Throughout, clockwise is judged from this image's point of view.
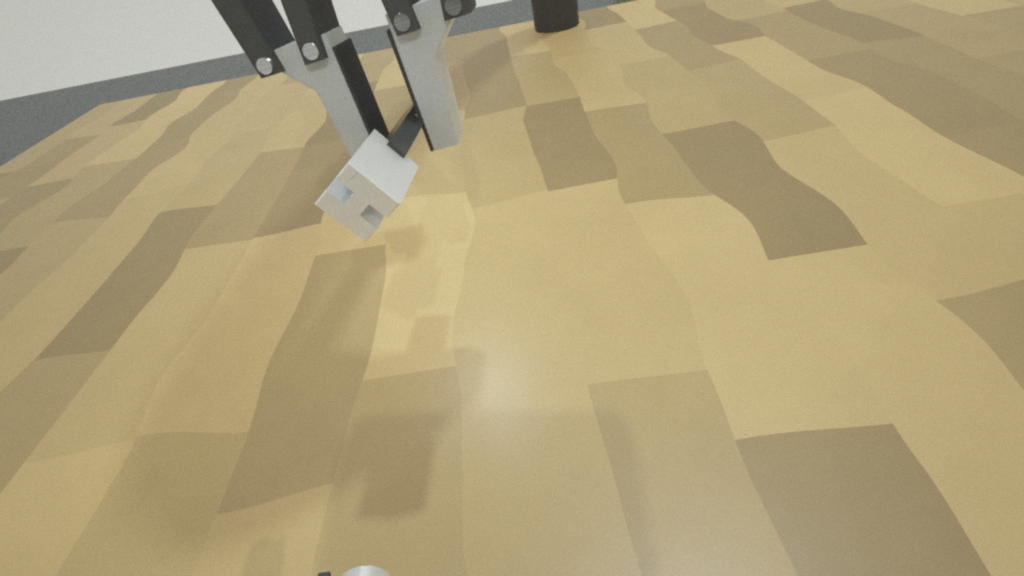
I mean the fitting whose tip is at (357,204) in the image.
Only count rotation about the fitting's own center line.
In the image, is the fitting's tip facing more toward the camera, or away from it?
Toward
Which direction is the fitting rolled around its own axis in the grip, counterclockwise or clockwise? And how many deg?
Counterclockwise, 31°
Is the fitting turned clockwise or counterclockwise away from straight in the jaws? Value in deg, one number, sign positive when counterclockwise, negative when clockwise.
31
